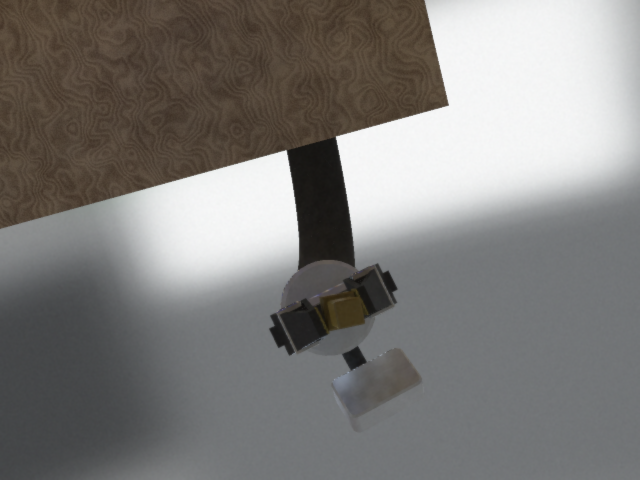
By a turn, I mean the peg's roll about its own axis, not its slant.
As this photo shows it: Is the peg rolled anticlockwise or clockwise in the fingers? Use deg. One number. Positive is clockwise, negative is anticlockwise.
14

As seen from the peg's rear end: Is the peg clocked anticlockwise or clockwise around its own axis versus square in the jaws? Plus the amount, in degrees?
Anticlockwise, 14°

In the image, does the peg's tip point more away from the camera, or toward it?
Toward

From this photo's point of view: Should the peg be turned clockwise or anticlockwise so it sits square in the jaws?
Anticlockwise

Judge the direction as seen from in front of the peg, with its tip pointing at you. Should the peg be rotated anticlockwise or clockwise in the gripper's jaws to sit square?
Anticlockwise
